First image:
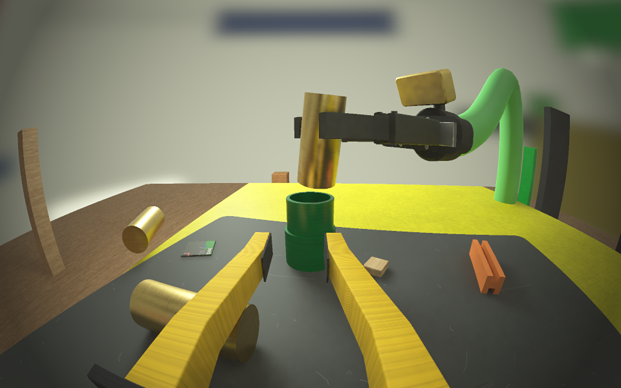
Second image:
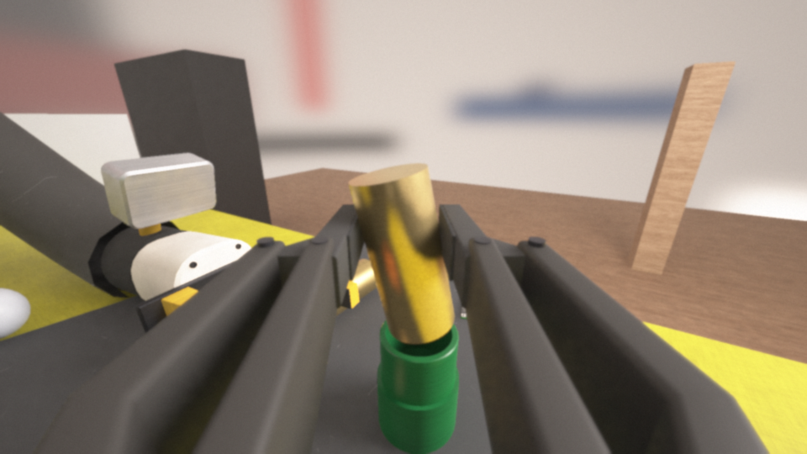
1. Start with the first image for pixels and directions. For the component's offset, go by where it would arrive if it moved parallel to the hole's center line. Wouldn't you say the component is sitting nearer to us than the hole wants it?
No
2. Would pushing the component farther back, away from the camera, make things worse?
Yes
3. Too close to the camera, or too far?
Too far.
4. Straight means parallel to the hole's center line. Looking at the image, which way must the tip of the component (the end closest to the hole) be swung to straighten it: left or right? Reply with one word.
right
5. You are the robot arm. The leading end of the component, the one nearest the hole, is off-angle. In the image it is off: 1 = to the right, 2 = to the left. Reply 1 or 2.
2
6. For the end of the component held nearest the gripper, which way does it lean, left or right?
right
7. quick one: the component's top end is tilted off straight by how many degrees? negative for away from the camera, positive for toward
+11°
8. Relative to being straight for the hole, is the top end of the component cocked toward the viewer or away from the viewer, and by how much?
Toward the viewer, 11°
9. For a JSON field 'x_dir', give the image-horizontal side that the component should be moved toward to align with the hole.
left
